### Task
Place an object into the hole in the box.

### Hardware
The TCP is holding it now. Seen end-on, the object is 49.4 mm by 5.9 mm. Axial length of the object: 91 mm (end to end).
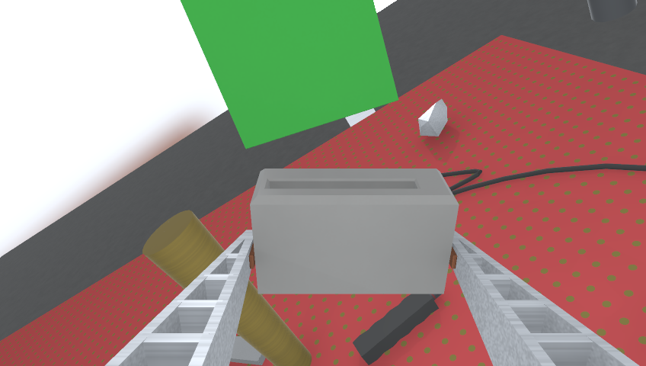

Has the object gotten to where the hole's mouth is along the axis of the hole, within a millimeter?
No
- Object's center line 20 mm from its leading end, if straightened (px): [320, 56]
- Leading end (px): [320, 122]
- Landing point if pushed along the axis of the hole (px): [320, 183]
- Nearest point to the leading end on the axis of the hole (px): [343, 122]
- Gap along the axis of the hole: 21.2 mm
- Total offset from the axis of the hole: 7.2 mm
